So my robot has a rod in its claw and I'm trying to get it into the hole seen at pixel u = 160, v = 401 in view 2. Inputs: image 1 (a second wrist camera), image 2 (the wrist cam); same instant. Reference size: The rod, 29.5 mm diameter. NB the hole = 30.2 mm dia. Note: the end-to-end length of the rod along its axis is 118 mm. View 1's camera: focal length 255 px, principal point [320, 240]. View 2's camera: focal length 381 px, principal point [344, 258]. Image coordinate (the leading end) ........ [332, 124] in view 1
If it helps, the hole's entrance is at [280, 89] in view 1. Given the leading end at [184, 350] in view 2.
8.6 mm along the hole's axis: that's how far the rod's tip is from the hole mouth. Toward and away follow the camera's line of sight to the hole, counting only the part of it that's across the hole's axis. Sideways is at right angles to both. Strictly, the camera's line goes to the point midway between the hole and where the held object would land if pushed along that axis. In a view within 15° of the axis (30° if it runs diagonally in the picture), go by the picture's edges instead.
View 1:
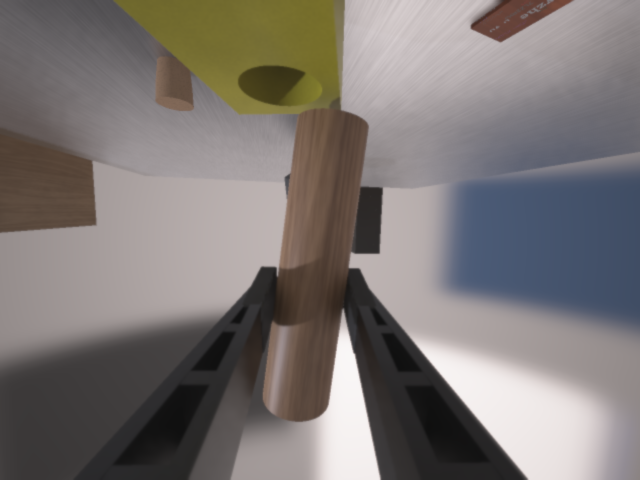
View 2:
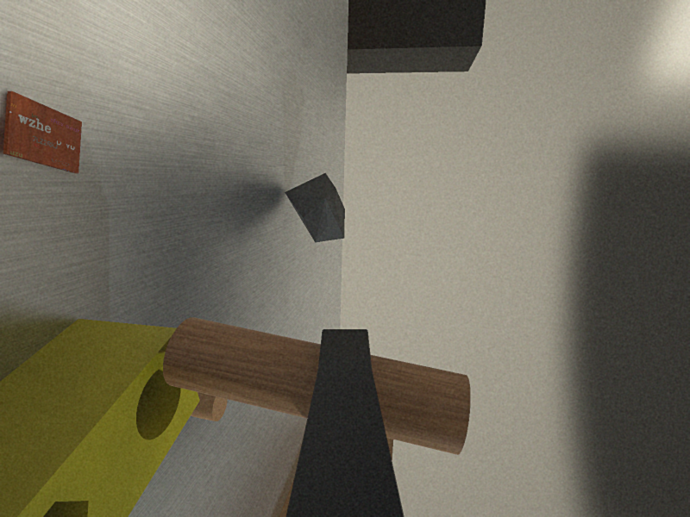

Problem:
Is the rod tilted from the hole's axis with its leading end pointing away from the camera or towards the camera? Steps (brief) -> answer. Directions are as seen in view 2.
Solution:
Leading end at [184, 350]
50 mm back along its center line: [294, 375]
If it were straight, that would be at [295, 362]
The difference has a component of 1.6 px away from the camera
At about 0.63 px/mm, that's 1.6 / 0.63 = 2.5 mm
Its back end leans asin(2.5 / 50) = 3° that way, so its leading end points towards the camera
Final answer: towards

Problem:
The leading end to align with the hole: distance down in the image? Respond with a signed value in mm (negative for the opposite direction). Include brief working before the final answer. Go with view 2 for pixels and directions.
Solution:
Leading end at [184, 350], hole at [160, 401]
Gap along the axis ≈ 8.6 mm
Pushed straight in, it lands at [166, 349]
Its miss has a component of 53.5 px up in the image
Scale that way ≈ 2.47 px/mm
Offset = 53.5 / 2.47 = 21.7 mm
Final answer: 21.7

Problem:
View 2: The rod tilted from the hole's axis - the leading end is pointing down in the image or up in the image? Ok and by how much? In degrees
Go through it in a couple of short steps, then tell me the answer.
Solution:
Leading end at [184, 350]
50 mm back along its center line: [294, 375]
If it were straight, that would be at [295, 362]
The difference has a component of 12.7 px down in the image
At about 2.52 px/mm, that's 12.7 / 2.52 = 5.0 mm
Its back end leans asin(5.0 / 50) = 6° that way, so its leading end points up in the image
Final answer: 6 degrees up
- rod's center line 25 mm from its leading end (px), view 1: [324, 185]
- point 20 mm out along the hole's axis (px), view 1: [280, 145]
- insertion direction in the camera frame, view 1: [0.03, -0.99, -0.10]
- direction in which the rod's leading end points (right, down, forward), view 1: [0.13, -0.99, -0.07]
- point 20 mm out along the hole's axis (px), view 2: [203, 407]
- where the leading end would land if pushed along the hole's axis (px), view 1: [333, 102]

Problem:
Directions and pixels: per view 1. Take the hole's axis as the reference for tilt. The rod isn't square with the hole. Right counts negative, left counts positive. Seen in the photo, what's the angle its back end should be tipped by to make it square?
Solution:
-6°
